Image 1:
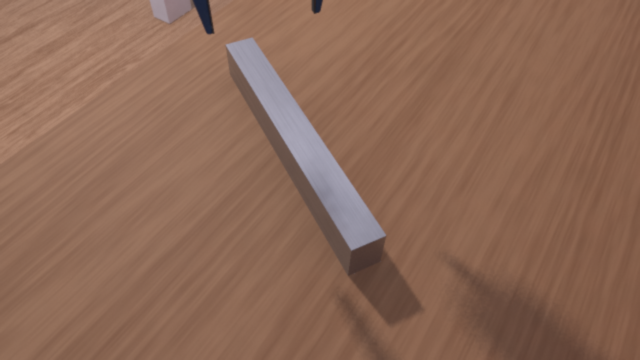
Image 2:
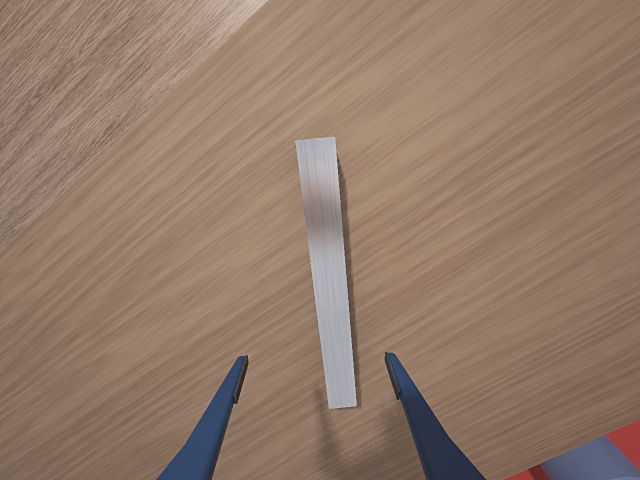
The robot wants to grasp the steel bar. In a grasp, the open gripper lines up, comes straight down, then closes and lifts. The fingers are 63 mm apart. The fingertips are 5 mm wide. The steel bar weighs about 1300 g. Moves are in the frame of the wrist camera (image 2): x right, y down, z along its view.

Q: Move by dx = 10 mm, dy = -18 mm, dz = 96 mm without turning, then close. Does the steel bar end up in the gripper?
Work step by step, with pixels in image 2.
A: Open fingertips: (291, 286) and (370, 285)
Their height above the table: 13 mm
Way in: clear.
The fingers overlap it by 18 mm from their tips.
Width at the pads: 24 mm
Once gripped, the pads press on it about 5° from head-on.
Weight: about 1300 g
Center of mass: (330, 286), 1 mm horizontally from the middle of where it's gripped
The pads can hold that.
Answer: Yes

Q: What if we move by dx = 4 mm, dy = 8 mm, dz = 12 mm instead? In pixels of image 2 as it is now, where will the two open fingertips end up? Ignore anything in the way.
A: (263, 363) and (387, 361)

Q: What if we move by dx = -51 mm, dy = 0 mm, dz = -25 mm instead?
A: (93, 387) and (263, 383)
